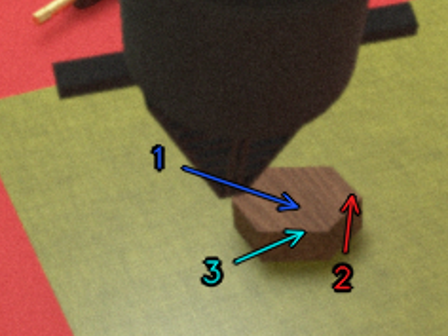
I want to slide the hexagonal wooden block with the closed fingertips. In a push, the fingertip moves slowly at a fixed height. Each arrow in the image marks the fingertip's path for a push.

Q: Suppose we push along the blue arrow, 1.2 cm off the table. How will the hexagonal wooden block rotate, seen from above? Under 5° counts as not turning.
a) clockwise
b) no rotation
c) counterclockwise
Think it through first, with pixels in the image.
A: The push goes from (183, 168) to (296, 206).
In the image, it goes mostly right.
The center of mass is at (297, 212). Projected to the push's height, it's at (297, 206).
The push's line passes through the center of mass.
Pushing right, through the center of mass, slides it with almost no turn.
Answer: b
